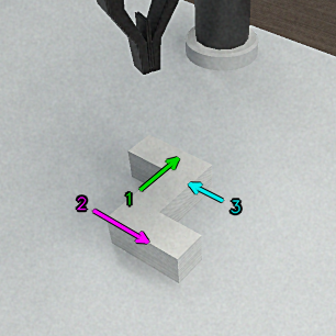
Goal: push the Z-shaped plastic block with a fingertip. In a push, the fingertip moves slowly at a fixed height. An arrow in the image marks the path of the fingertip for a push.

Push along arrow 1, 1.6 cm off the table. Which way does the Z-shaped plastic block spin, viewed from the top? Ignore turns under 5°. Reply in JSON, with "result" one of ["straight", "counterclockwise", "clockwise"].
{"result": "clockwise"}
